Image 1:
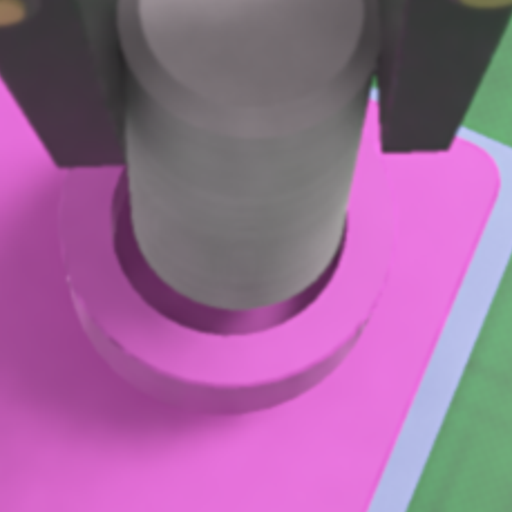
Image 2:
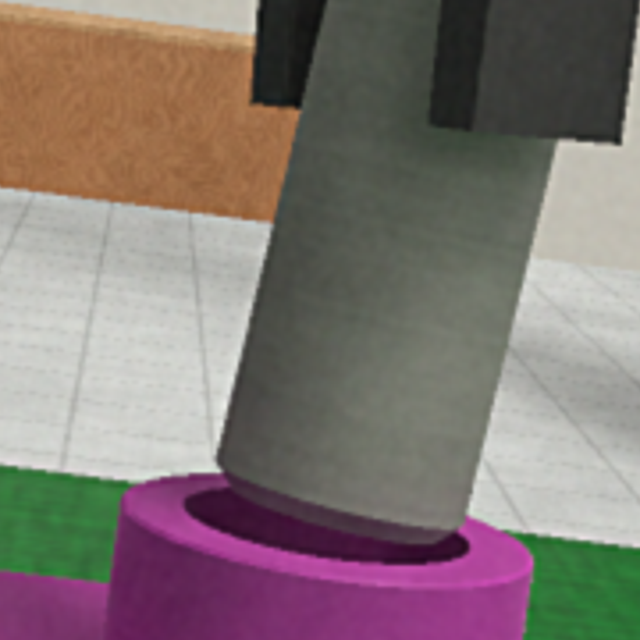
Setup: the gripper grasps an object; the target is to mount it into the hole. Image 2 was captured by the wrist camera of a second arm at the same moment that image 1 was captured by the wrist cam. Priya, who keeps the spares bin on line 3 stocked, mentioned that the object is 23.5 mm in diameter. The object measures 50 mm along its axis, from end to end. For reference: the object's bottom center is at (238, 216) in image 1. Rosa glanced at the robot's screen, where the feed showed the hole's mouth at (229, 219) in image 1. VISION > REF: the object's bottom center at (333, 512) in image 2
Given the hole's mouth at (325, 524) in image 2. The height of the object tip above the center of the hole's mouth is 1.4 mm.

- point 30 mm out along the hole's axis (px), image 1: (238, 143)
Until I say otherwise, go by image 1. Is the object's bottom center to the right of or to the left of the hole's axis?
right
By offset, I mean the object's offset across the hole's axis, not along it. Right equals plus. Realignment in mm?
-1 mm
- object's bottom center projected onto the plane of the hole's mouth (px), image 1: (237, 219)
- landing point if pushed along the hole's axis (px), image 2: (331, 526)
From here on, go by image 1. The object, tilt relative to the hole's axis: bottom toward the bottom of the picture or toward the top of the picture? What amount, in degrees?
down, 7.2 degrees
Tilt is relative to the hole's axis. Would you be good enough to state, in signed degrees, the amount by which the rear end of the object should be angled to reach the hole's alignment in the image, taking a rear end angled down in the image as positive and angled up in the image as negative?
+7.2°
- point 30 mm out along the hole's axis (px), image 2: (369, 203)
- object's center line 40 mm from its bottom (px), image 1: (248, 55)
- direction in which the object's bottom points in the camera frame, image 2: [-0.24, 0.97, -0.01]
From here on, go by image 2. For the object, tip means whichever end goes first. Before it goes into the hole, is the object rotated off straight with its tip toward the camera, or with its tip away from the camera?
It's rotated with its tip toward the camera.
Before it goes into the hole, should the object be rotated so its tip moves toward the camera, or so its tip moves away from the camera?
It should be rotated so its tip moves away from the camera.
